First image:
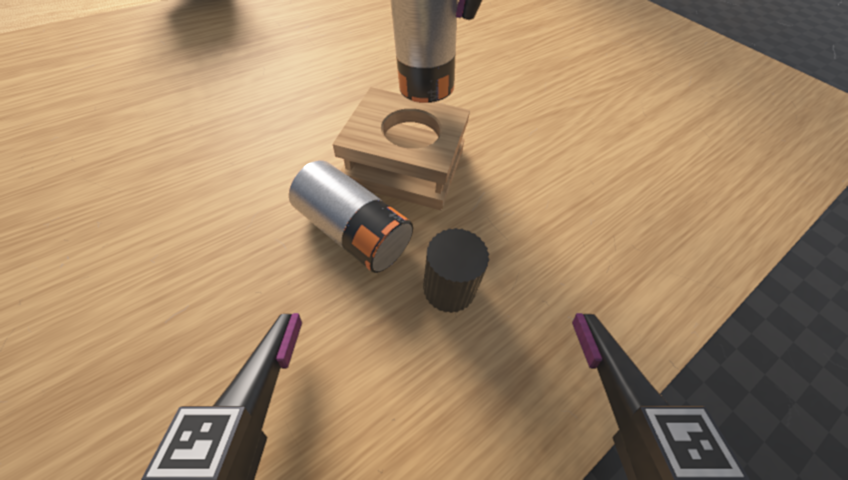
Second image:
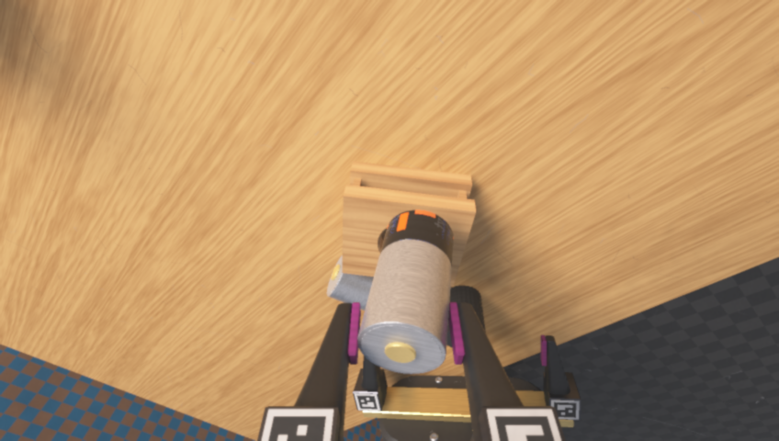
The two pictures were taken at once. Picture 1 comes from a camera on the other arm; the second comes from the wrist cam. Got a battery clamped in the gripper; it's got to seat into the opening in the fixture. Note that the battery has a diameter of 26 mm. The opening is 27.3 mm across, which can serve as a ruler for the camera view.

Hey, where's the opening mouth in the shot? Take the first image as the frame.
[411, 127]
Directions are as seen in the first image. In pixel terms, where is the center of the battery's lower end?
[426, 87]
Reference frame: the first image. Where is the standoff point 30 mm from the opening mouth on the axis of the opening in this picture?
[413, 65]
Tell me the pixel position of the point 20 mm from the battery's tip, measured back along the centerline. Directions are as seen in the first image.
[425, 43]
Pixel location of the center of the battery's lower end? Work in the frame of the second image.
[419, 235]
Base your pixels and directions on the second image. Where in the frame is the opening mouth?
[410, 246]
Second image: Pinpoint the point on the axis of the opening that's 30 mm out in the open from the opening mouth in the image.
[407, 301]
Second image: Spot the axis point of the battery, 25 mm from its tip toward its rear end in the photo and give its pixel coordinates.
[411, 284]
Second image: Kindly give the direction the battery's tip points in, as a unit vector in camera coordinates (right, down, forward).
[0.17, -0.63, 0.76]
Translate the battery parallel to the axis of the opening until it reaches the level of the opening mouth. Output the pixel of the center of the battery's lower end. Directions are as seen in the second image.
[420, 217]
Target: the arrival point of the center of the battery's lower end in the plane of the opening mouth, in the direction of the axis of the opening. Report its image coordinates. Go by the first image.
[425, 107]
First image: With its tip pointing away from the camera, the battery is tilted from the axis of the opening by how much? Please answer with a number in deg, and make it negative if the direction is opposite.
-1
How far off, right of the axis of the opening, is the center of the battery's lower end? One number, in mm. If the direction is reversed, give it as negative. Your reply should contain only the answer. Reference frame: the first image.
6.3
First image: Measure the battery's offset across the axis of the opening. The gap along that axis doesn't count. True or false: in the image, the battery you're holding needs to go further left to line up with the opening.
True
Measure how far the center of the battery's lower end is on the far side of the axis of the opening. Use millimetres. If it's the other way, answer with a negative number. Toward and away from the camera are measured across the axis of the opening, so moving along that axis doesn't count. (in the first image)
15.5
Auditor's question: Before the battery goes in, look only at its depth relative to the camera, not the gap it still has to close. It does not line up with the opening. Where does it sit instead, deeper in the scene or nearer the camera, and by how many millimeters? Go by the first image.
Deeper in the scene, 15.5 mm
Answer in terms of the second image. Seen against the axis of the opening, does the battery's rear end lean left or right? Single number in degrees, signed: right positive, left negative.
-5
